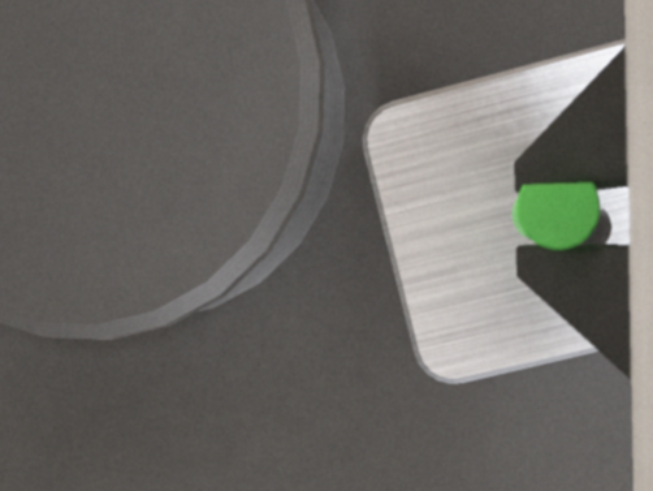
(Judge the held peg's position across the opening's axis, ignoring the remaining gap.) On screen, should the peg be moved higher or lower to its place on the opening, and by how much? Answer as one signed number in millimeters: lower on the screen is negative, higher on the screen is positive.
-2.7 mm
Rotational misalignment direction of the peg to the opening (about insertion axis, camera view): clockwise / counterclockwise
clockwise
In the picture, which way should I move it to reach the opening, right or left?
right
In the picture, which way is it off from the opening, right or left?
left
